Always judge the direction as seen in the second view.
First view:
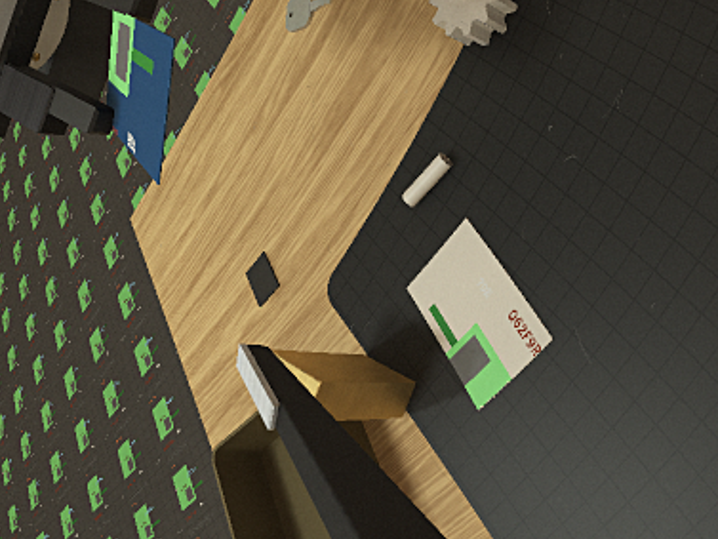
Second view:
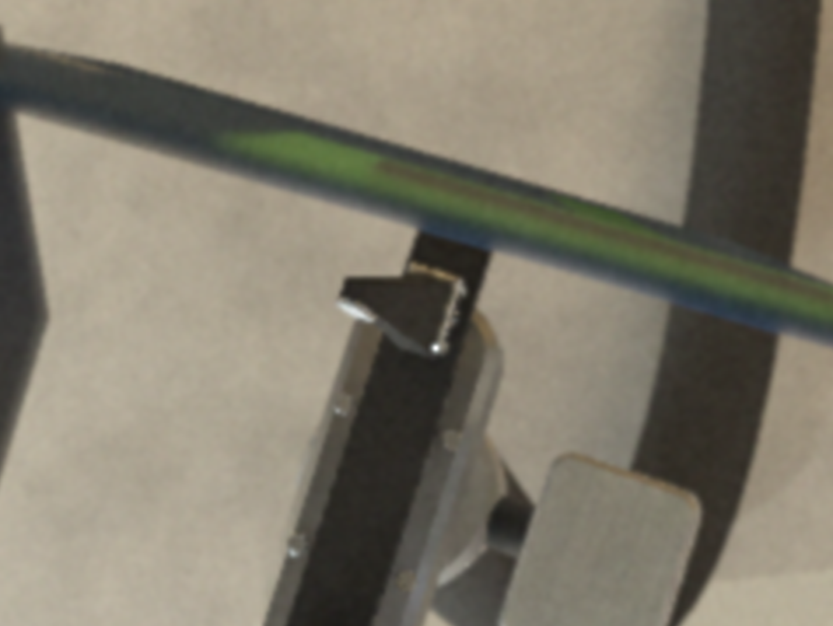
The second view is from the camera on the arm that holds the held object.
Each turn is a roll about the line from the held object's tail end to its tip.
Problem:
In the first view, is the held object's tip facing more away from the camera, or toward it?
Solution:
toward
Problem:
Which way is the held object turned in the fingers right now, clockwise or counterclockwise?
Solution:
clockwise
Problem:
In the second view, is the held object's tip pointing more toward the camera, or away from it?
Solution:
away
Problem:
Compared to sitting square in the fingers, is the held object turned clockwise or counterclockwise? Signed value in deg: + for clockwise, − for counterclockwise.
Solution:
15.6
